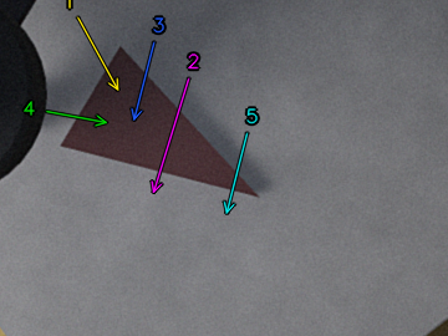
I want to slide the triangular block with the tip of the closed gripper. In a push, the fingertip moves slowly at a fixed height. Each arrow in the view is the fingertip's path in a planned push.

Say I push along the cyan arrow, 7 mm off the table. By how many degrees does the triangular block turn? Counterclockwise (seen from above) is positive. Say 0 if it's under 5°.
-24

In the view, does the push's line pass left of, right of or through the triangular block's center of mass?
Right of it

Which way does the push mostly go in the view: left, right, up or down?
down
